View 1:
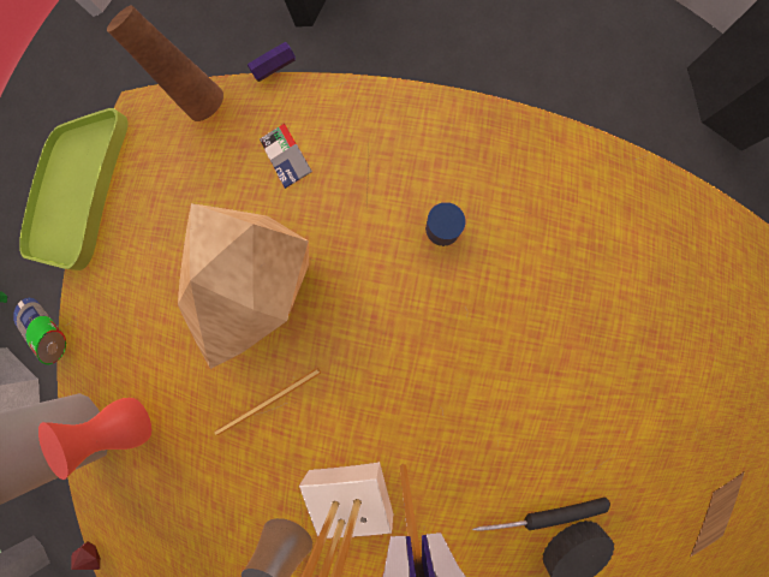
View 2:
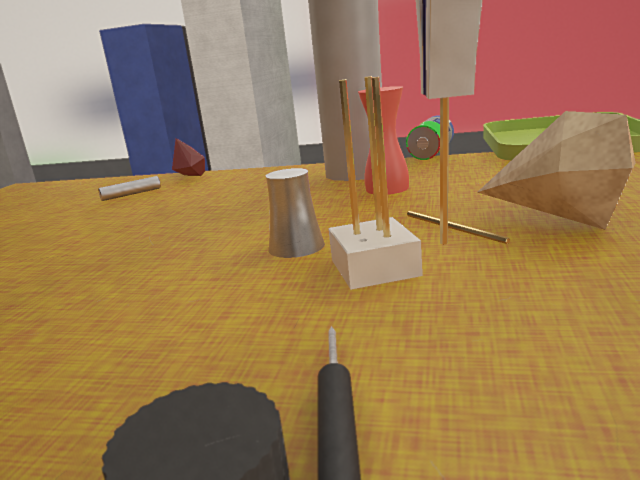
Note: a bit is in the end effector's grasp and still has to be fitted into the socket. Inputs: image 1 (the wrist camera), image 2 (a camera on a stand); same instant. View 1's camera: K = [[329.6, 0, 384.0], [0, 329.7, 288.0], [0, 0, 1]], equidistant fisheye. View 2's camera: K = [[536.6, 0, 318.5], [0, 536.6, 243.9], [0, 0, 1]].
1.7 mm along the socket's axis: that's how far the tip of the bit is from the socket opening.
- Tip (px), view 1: (402, 466)
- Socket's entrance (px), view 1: (363, 520)
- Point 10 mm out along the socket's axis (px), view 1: (360, 531)
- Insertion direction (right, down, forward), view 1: [0.07, 0.06, 1.00]
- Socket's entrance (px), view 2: (363, 240)
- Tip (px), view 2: (443, 243)
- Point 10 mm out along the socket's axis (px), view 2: (361, 220)
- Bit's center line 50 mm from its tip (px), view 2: (444, 134)
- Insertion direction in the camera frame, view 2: [0.11, 0.93, 0.34]
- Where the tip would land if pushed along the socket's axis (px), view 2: (443, 246)
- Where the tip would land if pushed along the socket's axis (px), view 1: (403, 465)
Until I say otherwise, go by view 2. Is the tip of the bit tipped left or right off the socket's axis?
Left
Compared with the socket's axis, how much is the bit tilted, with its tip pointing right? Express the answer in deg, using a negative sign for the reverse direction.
-2
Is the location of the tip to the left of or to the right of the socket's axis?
Right
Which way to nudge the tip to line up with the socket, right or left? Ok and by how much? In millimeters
Left, 37.6 mm
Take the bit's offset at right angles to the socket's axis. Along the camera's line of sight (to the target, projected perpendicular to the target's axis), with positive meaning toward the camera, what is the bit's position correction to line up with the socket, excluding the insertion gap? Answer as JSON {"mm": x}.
{"mm": -15.9}
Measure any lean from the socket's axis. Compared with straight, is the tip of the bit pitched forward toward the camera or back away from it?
The tip is pitched back away from the camera.
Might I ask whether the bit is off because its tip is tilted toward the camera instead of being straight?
No
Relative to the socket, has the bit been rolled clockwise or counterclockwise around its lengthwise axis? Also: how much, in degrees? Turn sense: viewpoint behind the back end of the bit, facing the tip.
Can't tell exactly from this view: somewhere between 28° clockwise and 12° counterclockwise. I'd look again from closer, or from another side.
